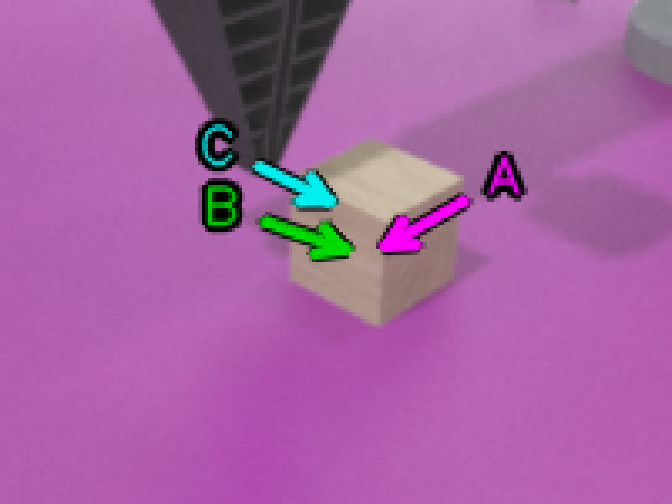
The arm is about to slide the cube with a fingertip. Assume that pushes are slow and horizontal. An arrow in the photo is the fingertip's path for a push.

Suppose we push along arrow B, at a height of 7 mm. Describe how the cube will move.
It slides along with almost no turn.
